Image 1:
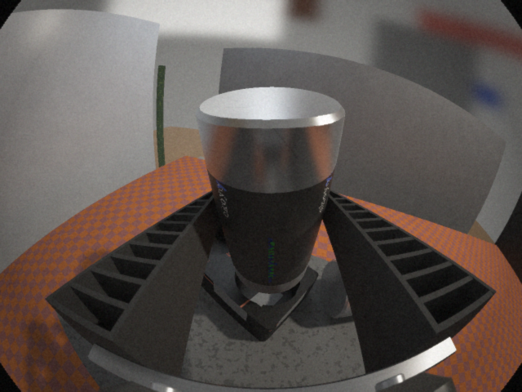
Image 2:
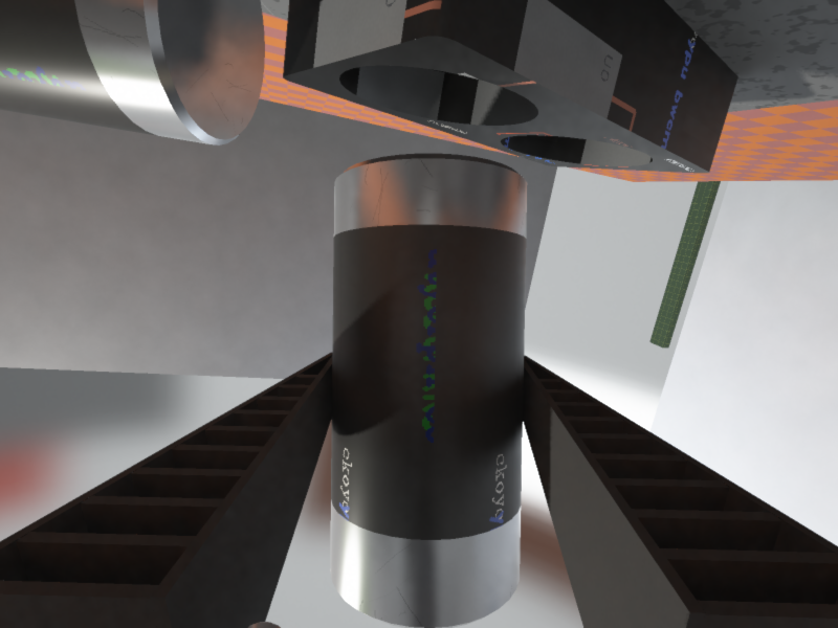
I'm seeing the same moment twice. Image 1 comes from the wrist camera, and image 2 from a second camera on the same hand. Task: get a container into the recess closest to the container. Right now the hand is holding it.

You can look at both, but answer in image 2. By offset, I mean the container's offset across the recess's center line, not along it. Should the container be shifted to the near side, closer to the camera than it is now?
No

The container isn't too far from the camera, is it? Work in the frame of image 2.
No, it isn't.

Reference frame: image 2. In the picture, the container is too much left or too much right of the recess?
Too much right

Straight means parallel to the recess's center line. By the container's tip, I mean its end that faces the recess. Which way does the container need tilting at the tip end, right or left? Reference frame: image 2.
Right

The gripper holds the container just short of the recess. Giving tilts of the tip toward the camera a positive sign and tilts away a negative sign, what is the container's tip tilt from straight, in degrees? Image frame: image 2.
-12°
